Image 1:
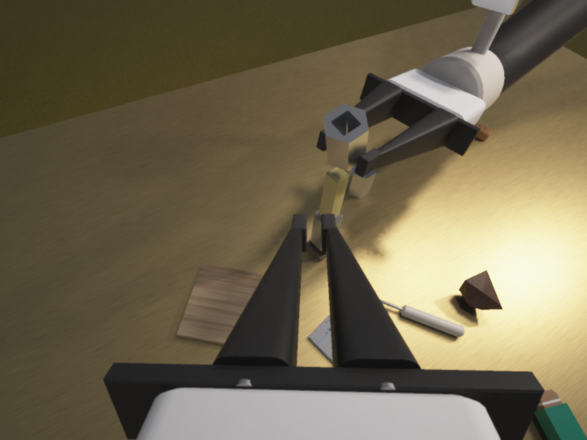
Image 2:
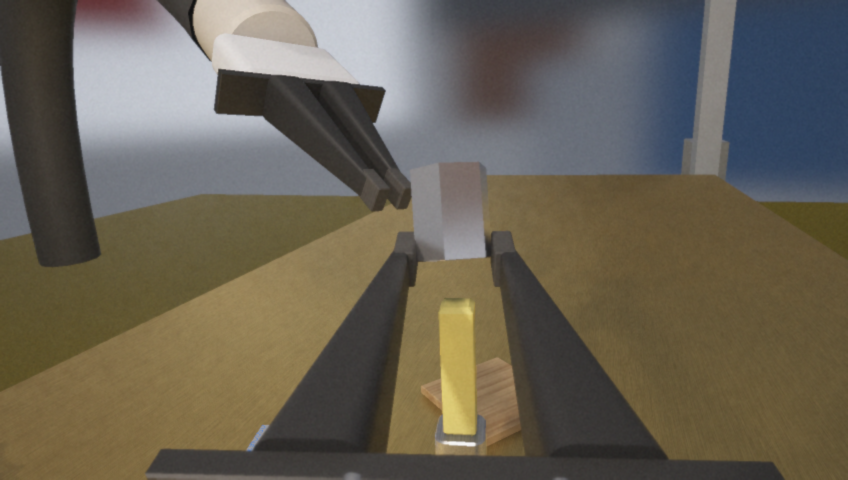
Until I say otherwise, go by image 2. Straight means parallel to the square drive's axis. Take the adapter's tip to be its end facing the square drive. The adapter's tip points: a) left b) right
b

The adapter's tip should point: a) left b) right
a

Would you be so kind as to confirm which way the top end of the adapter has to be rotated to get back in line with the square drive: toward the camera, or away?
Toward

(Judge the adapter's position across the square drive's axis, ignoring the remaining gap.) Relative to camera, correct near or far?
Far
